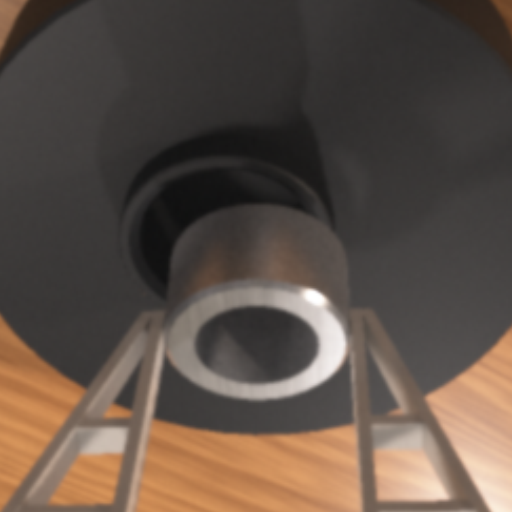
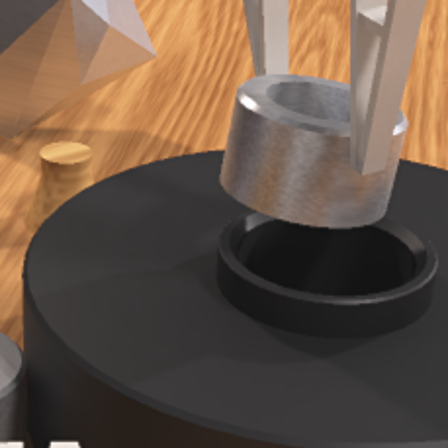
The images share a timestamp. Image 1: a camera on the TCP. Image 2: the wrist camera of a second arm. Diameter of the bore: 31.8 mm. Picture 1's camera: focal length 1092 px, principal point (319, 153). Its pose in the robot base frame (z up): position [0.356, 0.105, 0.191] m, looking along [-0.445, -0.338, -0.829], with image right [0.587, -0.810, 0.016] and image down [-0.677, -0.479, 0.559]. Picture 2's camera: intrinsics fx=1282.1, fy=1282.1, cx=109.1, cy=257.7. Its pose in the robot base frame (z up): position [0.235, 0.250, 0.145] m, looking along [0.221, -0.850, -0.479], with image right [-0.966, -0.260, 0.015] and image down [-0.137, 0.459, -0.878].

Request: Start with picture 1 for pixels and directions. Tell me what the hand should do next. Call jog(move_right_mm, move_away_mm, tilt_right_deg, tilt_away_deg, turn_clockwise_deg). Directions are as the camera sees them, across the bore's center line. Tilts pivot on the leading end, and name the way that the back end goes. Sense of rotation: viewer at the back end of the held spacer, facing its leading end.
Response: jog(-5.9, 3.0, -1, -8, 0)
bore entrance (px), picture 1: (226, 246)
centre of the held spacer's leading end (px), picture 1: (259, 266)
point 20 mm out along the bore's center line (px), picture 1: (220, 323)
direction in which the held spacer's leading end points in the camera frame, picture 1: [-0.02, -0.66, 0.75]
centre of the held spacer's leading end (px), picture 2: (302, 191)
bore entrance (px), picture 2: (327, 246)
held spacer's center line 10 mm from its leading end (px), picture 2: (314, 139)
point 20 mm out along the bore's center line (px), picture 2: (338, 143)
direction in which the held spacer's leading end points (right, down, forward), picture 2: [-0.14, 0.89, 0.43]
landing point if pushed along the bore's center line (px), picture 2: (298, 233)
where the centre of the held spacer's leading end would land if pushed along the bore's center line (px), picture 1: (260, 235)
